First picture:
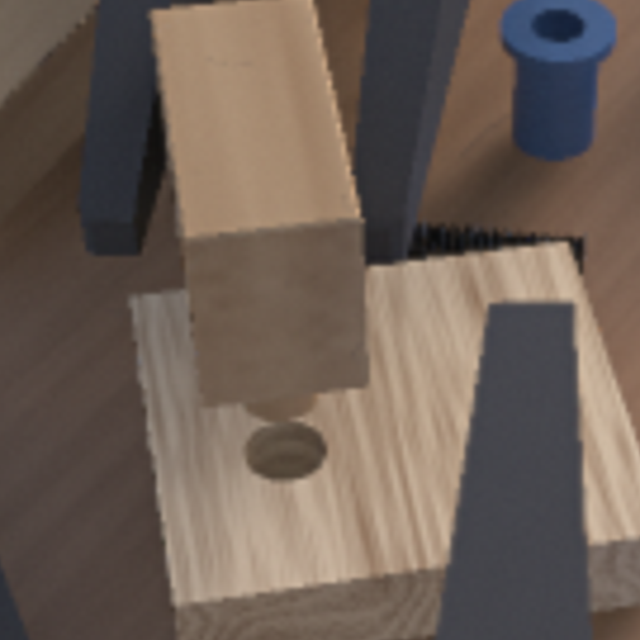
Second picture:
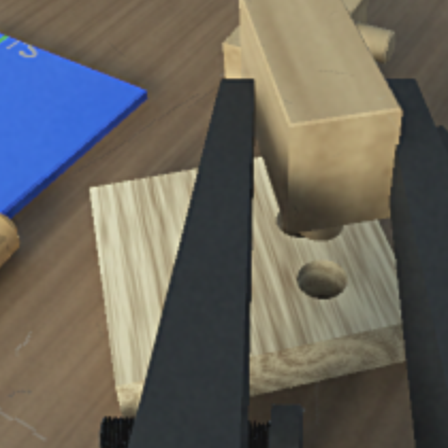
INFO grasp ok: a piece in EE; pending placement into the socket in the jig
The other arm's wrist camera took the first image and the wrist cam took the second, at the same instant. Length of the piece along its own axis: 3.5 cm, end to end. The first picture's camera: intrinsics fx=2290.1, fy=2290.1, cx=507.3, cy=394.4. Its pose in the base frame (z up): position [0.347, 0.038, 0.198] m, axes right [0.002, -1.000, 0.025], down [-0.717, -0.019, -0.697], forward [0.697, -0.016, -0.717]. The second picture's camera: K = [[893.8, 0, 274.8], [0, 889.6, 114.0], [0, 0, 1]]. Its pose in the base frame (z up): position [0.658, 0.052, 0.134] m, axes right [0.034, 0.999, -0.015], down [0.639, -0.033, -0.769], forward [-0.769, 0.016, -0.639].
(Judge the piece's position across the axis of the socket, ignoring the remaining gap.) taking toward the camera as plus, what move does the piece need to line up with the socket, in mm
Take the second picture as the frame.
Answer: +3 mm
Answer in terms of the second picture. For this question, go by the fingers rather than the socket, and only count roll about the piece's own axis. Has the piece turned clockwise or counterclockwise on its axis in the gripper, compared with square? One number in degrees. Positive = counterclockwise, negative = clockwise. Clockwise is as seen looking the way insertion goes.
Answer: 13.0
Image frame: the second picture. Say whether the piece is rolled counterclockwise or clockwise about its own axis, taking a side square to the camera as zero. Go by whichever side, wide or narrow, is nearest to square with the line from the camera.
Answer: Counterclockwise
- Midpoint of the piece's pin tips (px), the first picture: (272, 348)
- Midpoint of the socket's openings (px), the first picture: (276, 402)
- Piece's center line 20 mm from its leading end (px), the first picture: (260, 218)
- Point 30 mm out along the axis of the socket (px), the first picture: (263, 214)
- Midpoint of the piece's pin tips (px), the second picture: (308, 196)
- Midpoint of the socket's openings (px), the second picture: (310, 248)
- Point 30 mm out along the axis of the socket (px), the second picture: (312, 135)
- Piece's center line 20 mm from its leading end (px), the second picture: (311, 116)
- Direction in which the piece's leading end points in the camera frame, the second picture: [0.00, 0.77, 0.64]
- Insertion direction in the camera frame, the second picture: [0.02, 0.77, 0.64]
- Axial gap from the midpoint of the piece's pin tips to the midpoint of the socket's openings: 12 mm
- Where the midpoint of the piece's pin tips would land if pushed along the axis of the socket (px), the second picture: (308, 238)
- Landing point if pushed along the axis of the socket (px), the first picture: (277, 419)
